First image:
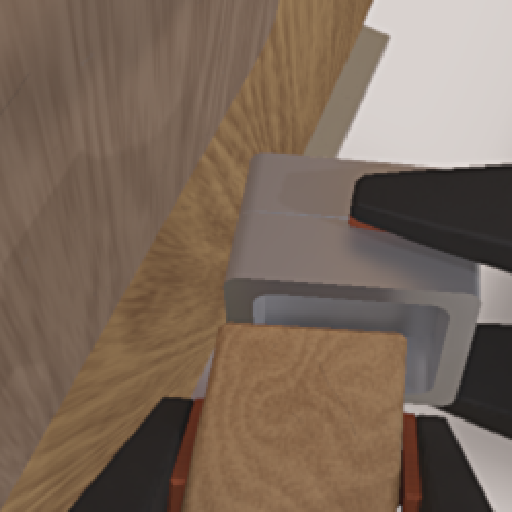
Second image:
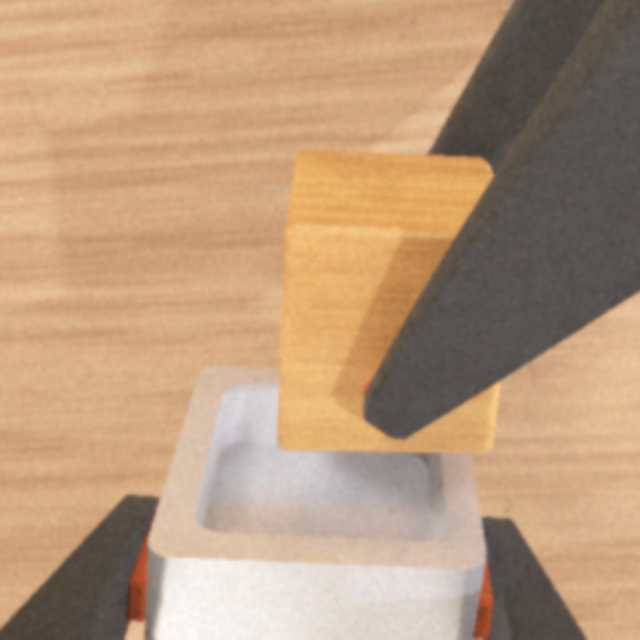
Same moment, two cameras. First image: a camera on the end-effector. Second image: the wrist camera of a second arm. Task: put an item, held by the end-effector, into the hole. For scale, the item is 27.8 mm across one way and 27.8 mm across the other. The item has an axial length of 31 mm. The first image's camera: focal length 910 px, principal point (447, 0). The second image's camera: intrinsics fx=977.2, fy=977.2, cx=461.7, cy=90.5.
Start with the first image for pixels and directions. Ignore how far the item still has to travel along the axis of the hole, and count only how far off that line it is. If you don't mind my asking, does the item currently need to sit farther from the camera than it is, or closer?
farther
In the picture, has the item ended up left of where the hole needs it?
Yes
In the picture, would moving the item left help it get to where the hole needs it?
No
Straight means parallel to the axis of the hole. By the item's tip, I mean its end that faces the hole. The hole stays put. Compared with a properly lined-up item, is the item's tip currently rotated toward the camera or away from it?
The tip is rotated 2° toward the camera.
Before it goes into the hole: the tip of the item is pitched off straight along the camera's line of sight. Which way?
Toward the lens
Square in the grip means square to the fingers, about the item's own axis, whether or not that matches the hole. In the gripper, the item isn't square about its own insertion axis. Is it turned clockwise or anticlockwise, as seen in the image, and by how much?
anticlockwise, 3°
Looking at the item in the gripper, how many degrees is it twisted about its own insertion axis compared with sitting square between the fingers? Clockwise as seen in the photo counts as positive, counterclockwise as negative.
-3°
